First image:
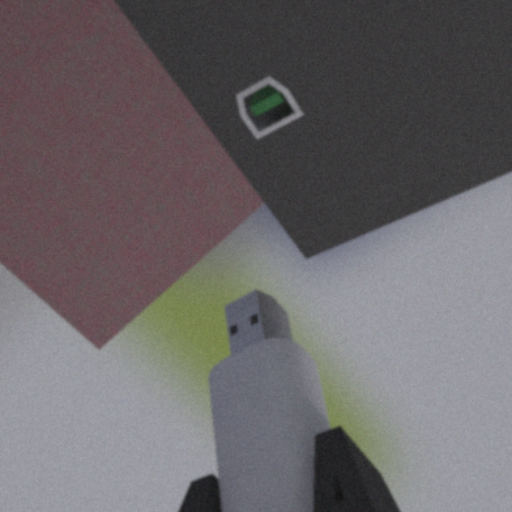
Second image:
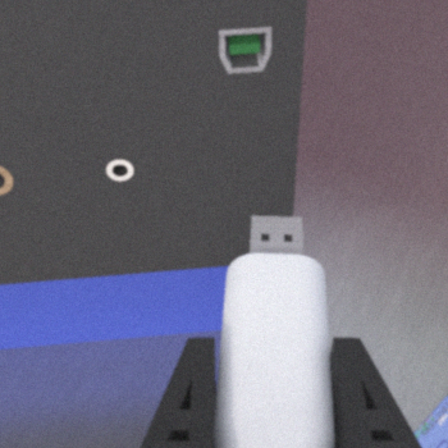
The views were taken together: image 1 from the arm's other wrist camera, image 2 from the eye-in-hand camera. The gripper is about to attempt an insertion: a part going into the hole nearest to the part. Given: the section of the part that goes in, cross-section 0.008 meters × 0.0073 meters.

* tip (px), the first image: x=252, y=309
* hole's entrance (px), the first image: x=266, y=106
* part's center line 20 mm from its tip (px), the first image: x=269, y=415
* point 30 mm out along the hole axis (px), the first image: x=255, y=203
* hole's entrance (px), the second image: x=245, y=50
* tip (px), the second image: x=276, y=233
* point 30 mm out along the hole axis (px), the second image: x=263, y=138
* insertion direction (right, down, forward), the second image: [-0.10, -0.75, 0.65]
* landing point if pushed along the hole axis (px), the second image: x=239, y=48
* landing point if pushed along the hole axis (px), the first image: x=273, y=106
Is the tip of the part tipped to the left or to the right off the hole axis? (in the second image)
right
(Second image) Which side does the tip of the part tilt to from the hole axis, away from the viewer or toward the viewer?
away
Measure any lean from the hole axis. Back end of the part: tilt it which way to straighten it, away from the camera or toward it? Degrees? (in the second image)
Away from the camera, 8°
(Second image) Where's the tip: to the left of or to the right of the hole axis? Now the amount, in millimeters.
1 mm left
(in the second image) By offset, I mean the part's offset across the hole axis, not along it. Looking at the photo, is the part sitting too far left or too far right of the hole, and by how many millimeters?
Too far left, 1 mm
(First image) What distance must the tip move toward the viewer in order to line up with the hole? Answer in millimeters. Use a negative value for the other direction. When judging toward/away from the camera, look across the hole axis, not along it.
0
